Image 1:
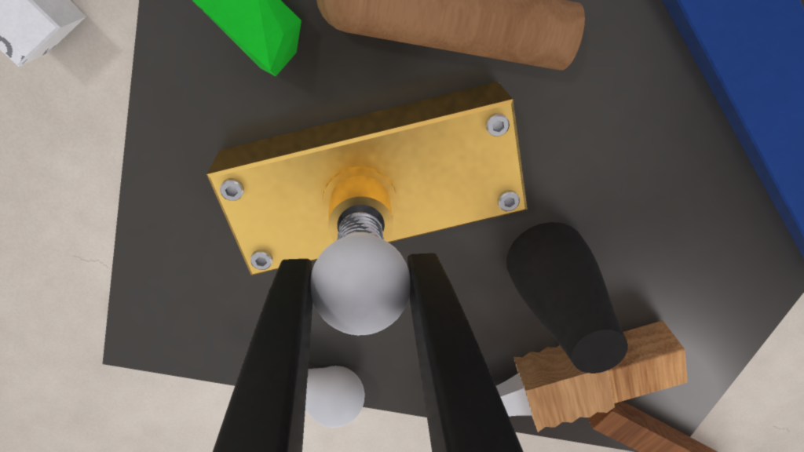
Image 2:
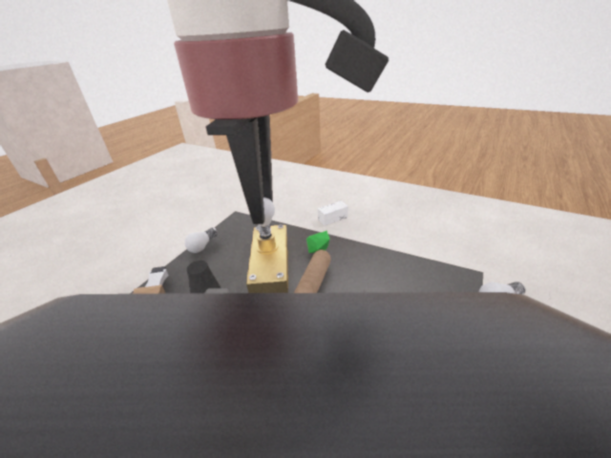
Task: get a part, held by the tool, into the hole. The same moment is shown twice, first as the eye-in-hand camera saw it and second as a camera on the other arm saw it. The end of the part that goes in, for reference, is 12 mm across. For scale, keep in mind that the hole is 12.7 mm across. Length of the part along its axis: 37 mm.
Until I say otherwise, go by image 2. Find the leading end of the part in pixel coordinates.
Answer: x=265, y=232
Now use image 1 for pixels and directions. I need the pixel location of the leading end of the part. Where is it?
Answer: x=360, y=231
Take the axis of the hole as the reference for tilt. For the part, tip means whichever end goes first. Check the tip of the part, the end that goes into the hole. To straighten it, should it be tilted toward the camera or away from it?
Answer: Toward the camera
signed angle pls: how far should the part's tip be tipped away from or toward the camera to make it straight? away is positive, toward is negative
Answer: -3°
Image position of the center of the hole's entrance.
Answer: x=360, y=225
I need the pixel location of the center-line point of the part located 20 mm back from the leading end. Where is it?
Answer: x=360, y=271
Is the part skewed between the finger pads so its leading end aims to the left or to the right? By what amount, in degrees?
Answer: 1 deg right
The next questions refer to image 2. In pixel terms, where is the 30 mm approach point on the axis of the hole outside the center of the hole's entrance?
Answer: x=261, y=209
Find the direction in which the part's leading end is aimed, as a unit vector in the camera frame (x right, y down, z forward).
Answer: [0.00, 0.82, 0.57]
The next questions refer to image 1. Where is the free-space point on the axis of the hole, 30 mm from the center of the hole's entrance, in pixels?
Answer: x=363, y=292
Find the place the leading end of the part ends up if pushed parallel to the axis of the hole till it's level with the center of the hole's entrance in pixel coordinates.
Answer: x=360, y=225
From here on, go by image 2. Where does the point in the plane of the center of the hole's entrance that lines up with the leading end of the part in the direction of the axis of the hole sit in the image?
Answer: x=265, y=235
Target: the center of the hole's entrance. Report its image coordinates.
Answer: x=265, y=235
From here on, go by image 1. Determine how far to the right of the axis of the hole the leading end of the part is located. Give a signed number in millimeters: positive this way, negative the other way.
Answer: -0.2
